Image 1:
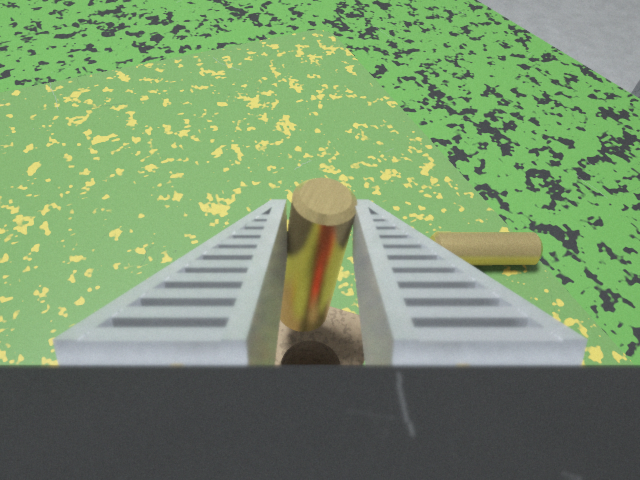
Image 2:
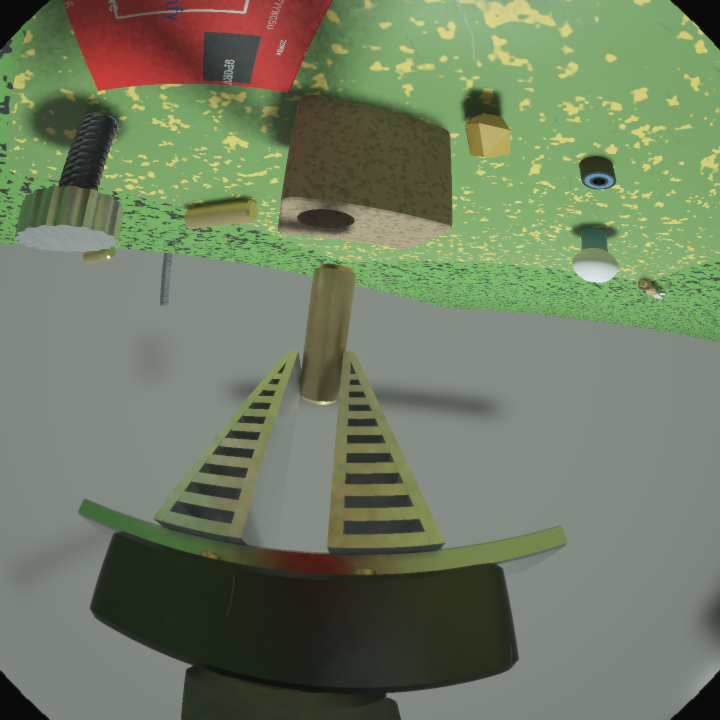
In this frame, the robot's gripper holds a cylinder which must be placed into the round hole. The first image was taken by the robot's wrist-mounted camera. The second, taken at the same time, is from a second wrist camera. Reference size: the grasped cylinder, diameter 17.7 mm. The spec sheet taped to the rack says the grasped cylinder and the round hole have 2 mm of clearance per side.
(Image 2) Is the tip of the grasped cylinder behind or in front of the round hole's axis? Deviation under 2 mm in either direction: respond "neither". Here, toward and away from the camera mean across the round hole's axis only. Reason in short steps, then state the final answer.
Image 2: tip at (336, 266), round hole at (325, 219)
Image 1: tip at (301, 312), round hole at (310, 368)
Let g be the gap along the axis, d the offset away from image 2's camera, and s the offset to the right in image 2
s ≈ 5.5 mm
In image 2 it looks 19.4 mm out along the axis: 0.94 g + 0.33 d - 0.01 s = 19.4
In image 1 it looks 18.3 mm out along the axis: 0.41 g + 0.91 d + 0.02 s = 18.3
Solving: g = 16.2 mm, d = 12.7 mm
Answer: behind
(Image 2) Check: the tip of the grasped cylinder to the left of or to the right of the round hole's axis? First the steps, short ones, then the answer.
Tip at (336, 266), round hole at (325, 219)
Gap along the axis ≈ 16.1 mm
Pushed straight in, it lands at (338, 230)
Its miss has a component of 14.0 px to the right
Scale that way ≈ 2.52 px/mm
Offset = 14.0 / 2.52 = 5.6 mm
Answer: right
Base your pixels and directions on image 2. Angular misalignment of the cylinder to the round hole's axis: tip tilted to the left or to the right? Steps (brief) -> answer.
Tip at (336, 266)
50 mm back along its center line: (320, 384)
If it were straight, that would be at (329, 386)
The difference has a component of 8.5 px to the left
At about 2.35 px/mm, that's 8.5 / 2.35 = 3.6 mm
Its back end leans asin(3.6 / 50) = 4° that way, so its tip points to the right
Answer: right
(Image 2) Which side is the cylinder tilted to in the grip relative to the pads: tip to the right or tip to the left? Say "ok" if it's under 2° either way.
right
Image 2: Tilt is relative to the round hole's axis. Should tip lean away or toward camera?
away
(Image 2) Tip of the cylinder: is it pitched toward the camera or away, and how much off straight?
Toward, 3°
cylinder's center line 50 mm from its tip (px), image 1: (322, 212)
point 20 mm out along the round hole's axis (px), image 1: (313, 342)
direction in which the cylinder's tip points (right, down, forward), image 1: [-0.14, 0.65, 0.75]
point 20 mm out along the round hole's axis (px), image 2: (321, 270)
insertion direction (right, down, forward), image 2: [0.06, -0.99, -0.13]
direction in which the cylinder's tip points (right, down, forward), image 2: [0.14, -0.97, -0.17]
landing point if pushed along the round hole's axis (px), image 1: (300, 334)
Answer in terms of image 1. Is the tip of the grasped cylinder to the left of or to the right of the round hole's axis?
left
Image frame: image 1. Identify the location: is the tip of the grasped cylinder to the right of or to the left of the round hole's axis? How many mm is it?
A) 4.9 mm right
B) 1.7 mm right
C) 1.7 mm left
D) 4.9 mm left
D
